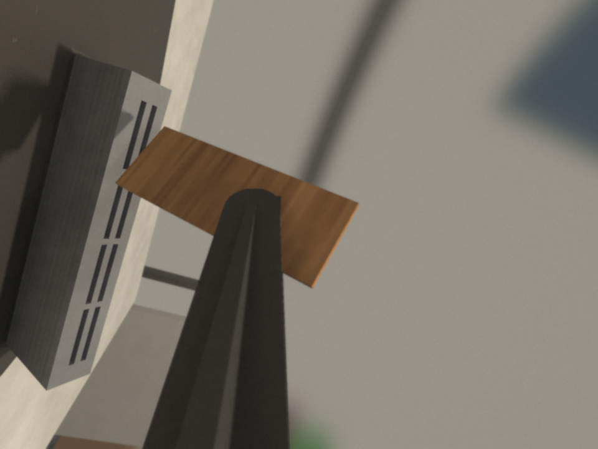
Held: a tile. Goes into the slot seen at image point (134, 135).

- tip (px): (142, 155)
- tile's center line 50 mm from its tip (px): (229, 195)
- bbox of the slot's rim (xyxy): [122, 100, 146, 169]
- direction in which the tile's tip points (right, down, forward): [-0.85, -0.39, 0.37]
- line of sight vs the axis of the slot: 36°
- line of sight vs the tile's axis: 41°
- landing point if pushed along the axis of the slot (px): (118, 144)
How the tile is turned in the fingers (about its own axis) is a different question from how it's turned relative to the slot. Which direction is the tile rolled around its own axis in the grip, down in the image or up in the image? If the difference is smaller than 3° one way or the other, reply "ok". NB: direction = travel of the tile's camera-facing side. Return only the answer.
down
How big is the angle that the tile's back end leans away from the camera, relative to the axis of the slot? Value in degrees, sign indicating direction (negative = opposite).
3
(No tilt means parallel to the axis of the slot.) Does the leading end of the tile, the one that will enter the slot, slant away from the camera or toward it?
toward
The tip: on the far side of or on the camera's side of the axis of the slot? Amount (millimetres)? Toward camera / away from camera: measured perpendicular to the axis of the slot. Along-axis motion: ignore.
camera's side, 5.8 mm
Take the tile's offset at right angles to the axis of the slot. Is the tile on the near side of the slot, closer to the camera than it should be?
Yes
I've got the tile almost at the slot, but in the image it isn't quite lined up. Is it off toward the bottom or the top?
bottom
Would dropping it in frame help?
No
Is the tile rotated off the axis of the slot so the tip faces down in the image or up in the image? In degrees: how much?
0°
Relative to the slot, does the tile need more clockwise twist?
No.
